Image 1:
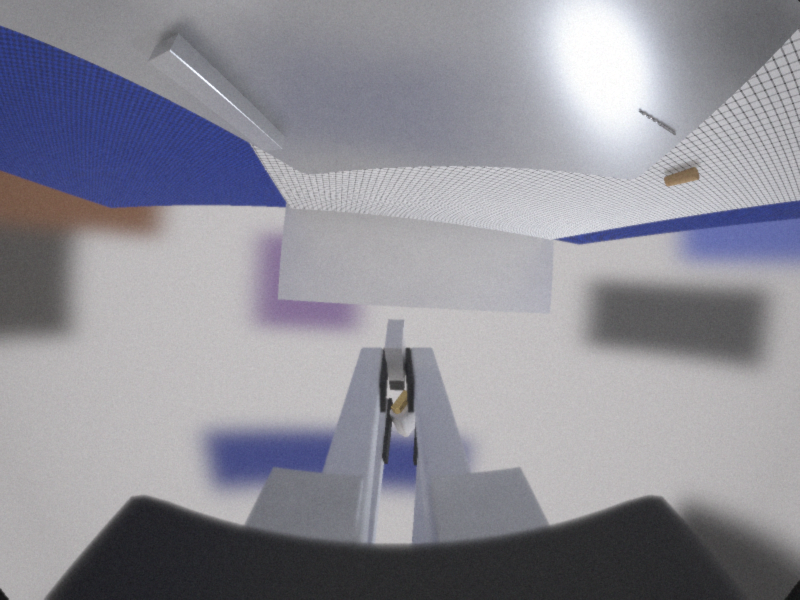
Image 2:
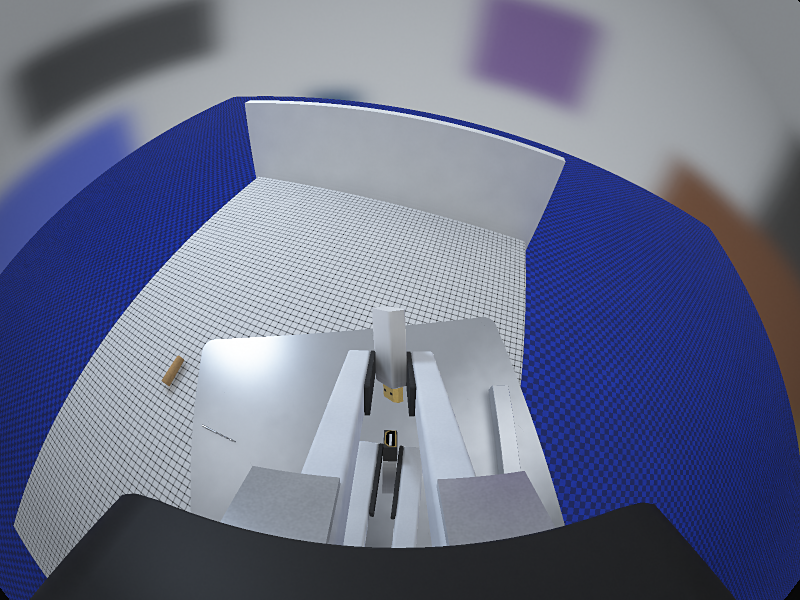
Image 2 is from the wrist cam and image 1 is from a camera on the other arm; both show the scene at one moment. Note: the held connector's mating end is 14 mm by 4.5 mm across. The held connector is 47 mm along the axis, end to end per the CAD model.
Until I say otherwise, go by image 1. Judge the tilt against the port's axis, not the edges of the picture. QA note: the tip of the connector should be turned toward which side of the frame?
Right

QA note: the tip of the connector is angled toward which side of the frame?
Left

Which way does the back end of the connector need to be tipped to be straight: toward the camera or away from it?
The back end needs to be tipped toward the camera.

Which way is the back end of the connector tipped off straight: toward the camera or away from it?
The back end is tipped away from the camera.

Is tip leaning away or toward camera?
toward
